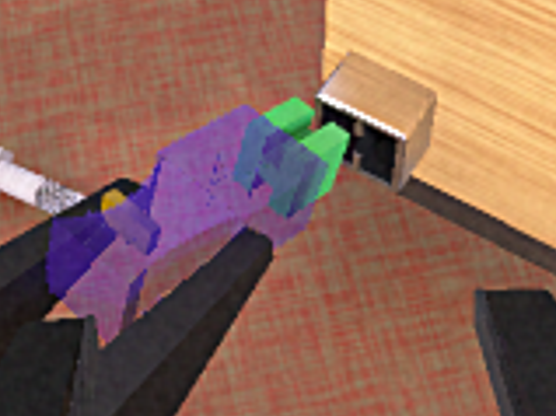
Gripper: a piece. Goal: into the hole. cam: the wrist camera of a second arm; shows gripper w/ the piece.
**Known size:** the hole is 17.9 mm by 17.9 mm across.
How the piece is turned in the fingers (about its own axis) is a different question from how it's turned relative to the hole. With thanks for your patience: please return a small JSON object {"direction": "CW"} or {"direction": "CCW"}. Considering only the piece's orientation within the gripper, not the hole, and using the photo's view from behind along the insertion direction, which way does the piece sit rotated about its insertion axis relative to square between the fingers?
{"direction": "CW"}
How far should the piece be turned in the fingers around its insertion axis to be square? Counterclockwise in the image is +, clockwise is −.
15°
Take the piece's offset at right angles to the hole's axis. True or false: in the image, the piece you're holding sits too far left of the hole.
True
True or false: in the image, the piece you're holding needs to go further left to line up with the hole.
False
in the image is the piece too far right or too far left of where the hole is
too far left
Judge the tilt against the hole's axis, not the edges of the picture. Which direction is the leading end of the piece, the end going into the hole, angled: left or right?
right
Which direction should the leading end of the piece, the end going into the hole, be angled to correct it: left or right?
left
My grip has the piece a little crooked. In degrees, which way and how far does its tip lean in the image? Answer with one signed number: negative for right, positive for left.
-15°
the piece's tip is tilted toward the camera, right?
no
